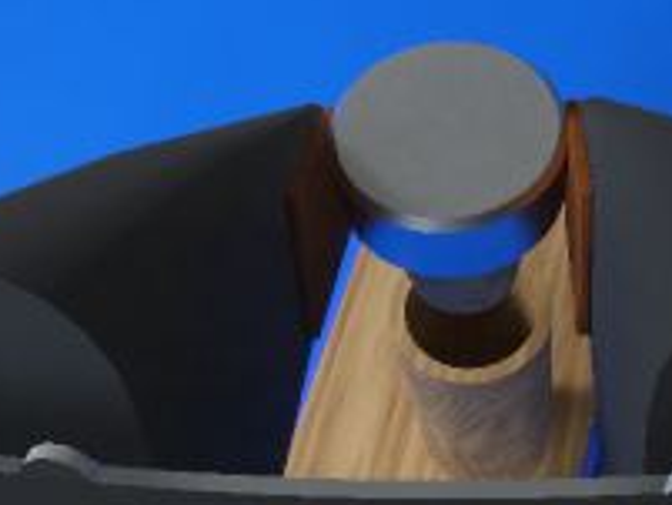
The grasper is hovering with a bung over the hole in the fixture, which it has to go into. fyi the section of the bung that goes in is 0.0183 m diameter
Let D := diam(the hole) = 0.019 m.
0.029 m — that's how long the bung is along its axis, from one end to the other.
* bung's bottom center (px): x=463, y=265
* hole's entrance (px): x=470, y=308
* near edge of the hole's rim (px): x=478, y=368
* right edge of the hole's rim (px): x=536, y=299
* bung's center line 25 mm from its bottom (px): x=449, y=147
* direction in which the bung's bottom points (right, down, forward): [0.05, 0.62, 0.78]
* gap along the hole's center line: 14.7 mm
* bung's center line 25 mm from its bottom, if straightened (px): x=449, y=148
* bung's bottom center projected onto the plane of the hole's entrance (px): x=470, y=317
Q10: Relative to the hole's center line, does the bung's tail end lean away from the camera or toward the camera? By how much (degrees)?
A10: 0°
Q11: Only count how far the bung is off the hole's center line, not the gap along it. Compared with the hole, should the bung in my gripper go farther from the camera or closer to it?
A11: It should go farther from the camera.
